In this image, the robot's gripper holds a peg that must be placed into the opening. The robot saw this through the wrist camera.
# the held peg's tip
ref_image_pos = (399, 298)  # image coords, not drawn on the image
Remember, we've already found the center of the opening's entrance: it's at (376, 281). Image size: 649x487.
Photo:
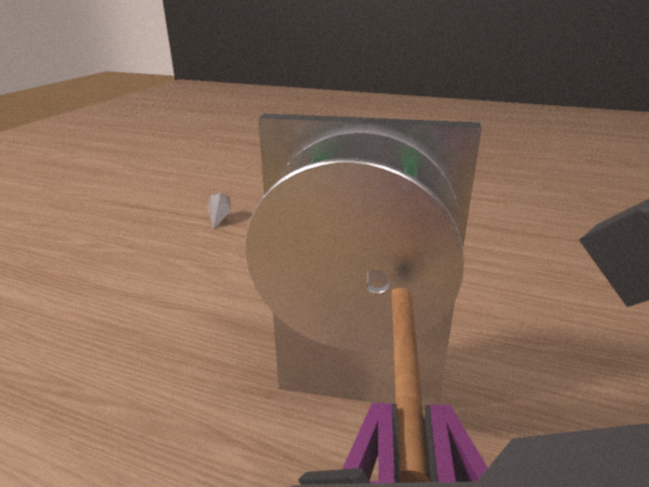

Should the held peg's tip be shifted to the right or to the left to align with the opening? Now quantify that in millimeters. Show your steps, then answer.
Tip at (399, 298), opening at (376, 281)
Gap along the axis ≈ 9.3 mm
Pushed straight in, it lands at (400, 283)
Its miss has a component of 24.8 px to the right
Scale that way ≈ 2.8 px/mm
Offset = 24.8 / 2.8 = 8.9 mm
Answer: left, 8.9 mm

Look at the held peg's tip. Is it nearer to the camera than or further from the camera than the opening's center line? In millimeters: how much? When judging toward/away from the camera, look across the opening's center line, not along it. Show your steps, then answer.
Tip at (399, 298), opening at (376, 281)
Gap along the axis ≈ 9.3 mm
Pushed straight in, it lands at (400, 283)
Its miss has a component of 2.1 px nearer to the camera
Scale that way ≈ 2.32 px/mm
Offset = 2.1 / 2.32 = 0.9 mm
Answer: nearer, 0.9 mm

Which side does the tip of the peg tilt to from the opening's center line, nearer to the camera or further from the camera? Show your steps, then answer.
If it were straight, the peg would be seen about 35° from end-on
It's seen about 39° from end-on
Its tail end leans 39 - 35 = 4° further from the camera, so its tip points nearer to the camera
Answer: nearer

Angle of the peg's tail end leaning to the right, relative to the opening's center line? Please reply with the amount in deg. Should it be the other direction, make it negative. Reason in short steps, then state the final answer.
Tip at (399, 298)
50 mm back along its center line: (406, 422)
If it were straight, that would be at (388, 413)
The difference has a component of 20.2 px to the right
At about 4.04 px/mm, that's 20.2 / 4.04 = 5.0 mm
Its tail end leans asin(5.0 / 50) = 6° that way, so its tip points to the left
Answer: 6
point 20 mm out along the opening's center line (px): (369, 315)
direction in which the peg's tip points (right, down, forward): [0.09, -0.53, 0.84]
